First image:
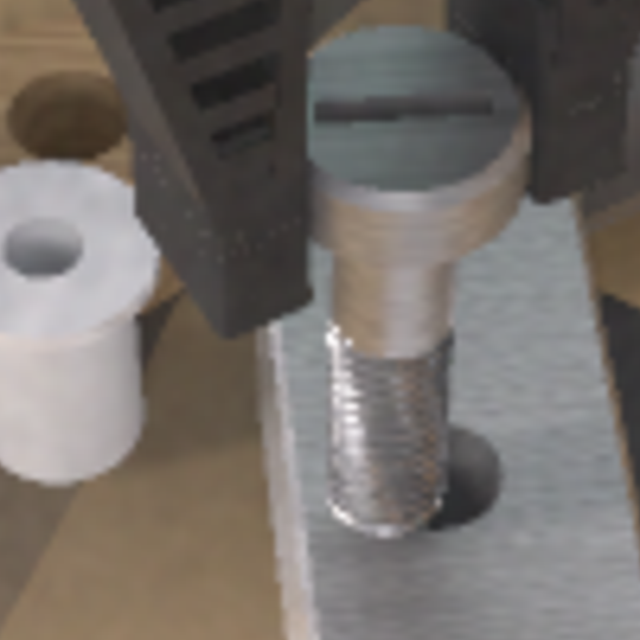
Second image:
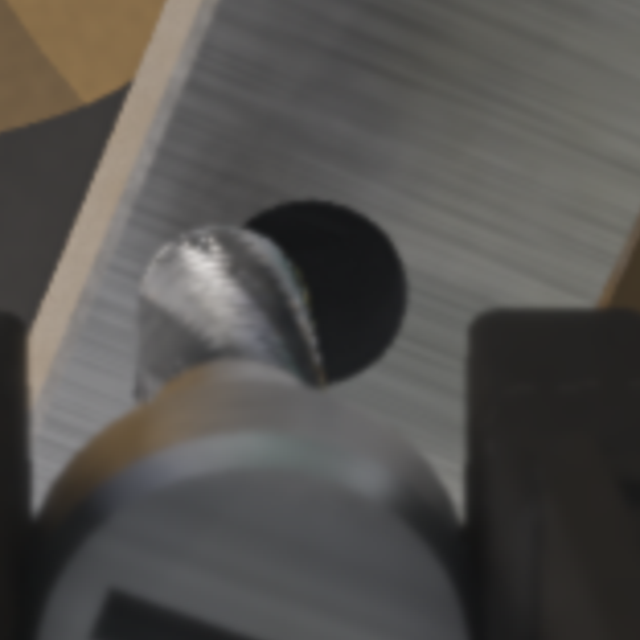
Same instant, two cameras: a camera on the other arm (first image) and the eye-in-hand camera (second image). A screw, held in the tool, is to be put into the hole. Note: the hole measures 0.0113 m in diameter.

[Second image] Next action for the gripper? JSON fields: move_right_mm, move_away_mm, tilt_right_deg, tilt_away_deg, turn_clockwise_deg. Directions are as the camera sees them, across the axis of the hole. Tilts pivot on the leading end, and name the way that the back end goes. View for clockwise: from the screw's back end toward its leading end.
{"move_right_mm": 5.0, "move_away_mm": -0.1, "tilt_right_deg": -2, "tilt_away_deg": 0, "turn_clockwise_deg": 0}
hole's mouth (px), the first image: [435, 475]
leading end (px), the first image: [384, 491]
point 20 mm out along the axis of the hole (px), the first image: [438, 319]
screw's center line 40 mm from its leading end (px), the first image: [400, 152]
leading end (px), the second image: [221, 306]
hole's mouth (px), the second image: [309, 294]
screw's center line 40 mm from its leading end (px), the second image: [248, 615]
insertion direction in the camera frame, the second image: [0.00, -0.25, 0.97]
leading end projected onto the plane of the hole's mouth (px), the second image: [222, 299]
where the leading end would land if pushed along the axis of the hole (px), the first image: [384, 501]
